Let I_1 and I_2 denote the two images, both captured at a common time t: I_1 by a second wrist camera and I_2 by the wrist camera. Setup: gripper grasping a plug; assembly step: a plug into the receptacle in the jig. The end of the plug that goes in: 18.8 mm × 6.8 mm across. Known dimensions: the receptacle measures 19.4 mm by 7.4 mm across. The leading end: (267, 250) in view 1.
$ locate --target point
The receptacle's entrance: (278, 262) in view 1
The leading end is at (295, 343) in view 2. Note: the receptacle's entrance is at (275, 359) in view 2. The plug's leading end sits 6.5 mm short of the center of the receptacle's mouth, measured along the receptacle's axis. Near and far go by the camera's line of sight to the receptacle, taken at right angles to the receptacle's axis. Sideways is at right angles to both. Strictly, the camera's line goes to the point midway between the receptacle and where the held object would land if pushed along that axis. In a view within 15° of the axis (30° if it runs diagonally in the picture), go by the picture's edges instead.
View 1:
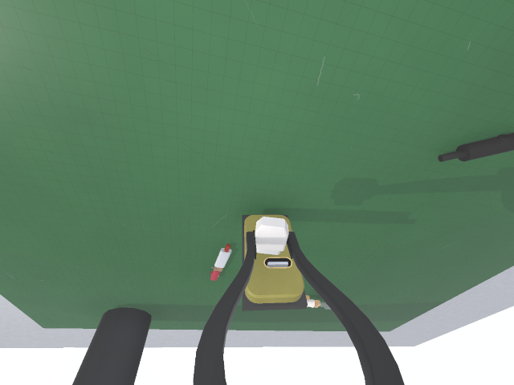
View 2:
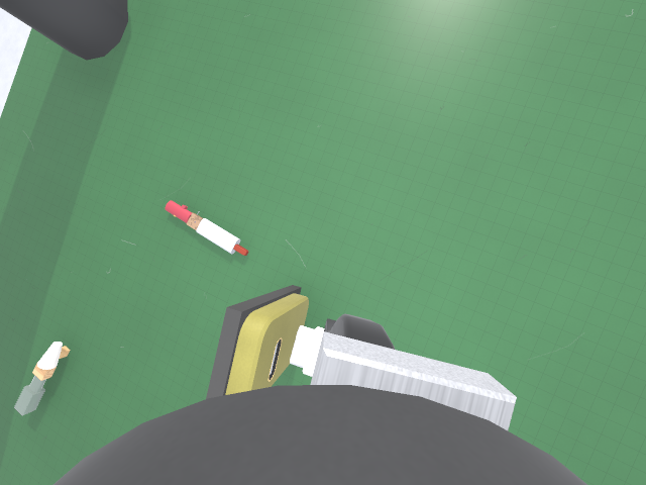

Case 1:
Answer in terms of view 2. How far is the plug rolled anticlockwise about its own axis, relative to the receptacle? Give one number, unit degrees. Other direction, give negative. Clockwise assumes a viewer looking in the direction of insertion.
-7
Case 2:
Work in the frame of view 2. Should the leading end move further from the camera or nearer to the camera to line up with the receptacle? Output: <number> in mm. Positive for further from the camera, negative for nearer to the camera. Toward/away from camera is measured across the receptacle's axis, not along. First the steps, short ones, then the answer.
View 2: leading end at (295, 343), receptacle at (275, 359)
View 1: leading end at (267, 250), receptacle at (278, 262)
Let g be the gap along the axis, d the offset away from view 2's camera, and s the offset downward in view 2
s ≈ -9.4 mm
In view 2 it looks 6.9 mm out along the axis: 0.97 g + 0.26 d + 0.01 s = 6.9
In view 1 it looks 6.4 mm out along the axis: 0.53 g + 0.85 d - 0.08 s = 6.4
Solving: g = 6.5 mm, d = 2.6 mm
Answer: -2.6
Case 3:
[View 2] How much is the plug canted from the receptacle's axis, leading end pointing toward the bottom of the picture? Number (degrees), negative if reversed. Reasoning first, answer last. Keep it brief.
Leading end at (295, 343)
10 mm back along its center line: (314, 350)
If it were straight, that would be at (314, 349)
The difference has a component of 0.4 px toward the bottom of the picture
At about 2.2 px/mm, that's 0.4 / 2.2 = 0.2 mm
Its back end leans asin(0.2 / 10) = 1° that way, so its leading end points toward the top of the picture
Answer: -1
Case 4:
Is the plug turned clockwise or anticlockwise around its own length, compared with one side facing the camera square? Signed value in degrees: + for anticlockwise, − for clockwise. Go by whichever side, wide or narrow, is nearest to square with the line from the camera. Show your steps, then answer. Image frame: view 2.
Across its leading end, its midline runs from (290, 362) to (300, 325)
Square to the camera, that would run from (288, 363) to (301, 325)
So it's rolled about 15° anticlockwise
Answer: 15
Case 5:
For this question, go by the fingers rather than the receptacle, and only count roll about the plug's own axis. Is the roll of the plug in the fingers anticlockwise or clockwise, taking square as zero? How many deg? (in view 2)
clockwise, 8 degrees
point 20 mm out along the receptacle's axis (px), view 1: (281, 246)
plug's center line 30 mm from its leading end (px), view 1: (273, 222)
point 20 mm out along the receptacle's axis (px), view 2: (314, 372)
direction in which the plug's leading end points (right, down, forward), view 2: [-0.95, -0.24, 0.20]
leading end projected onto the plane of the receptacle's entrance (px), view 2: (283, 340)
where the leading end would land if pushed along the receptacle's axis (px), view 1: (267, 255)
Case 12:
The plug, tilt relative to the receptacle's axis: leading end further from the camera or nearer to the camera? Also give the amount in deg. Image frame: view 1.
nearer, 1 degree
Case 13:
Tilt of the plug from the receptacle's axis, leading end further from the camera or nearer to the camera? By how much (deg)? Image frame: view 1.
nearer, 1 degree
